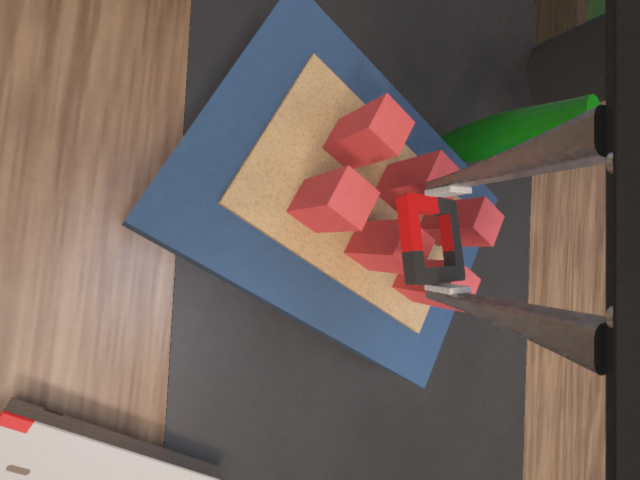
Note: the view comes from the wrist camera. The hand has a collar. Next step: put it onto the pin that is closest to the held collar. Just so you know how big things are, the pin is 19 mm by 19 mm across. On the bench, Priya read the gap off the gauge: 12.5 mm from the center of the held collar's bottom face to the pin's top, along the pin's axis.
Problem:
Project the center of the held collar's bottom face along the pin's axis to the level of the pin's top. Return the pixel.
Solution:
(404, 241)
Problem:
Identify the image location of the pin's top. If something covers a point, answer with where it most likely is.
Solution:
(415, 247)
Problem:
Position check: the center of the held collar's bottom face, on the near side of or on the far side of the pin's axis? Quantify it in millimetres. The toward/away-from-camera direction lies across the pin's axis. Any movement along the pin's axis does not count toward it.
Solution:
near side, 6.1 mm
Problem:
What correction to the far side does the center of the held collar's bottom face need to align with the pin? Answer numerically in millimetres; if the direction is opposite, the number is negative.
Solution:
6.1
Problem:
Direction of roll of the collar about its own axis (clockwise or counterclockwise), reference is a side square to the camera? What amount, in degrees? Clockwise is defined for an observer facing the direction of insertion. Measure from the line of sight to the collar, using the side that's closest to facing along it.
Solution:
clockwise, 6 degrees
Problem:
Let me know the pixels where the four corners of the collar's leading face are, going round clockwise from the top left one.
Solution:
(394, 195), (444, 202), (454, 281), (404, 286)
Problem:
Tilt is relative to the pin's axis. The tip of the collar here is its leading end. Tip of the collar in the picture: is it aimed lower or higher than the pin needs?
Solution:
lower
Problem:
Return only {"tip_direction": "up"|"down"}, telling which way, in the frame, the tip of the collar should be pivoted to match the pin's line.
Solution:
{"tip_direction": "up"}
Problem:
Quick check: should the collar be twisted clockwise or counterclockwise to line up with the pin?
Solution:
clockwise
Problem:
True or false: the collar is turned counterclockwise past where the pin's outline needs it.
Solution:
True
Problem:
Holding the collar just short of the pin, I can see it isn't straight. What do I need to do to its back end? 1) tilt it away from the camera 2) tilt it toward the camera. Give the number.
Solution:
2
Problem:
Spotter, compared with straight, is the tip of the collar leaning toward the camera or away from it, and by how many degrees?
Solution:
Toward the camera, 10°
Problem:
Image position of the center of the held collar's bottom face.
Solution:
(426, 240)
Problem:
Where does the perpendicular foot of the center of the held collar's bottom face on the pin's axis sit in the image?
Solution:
(436, 247)
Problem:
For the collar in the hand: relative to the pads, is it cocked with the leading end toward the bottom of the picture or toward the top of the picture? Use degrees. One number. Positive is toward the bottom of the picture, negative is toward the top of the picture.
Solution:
8
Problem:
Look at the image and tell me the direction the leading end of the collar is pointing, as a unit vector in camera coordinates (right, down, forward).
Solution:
[-0.63, 0.14, 0.76]
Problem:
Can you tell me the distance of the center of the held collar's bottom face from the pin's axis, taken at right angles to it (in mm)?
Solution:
6.7 mm
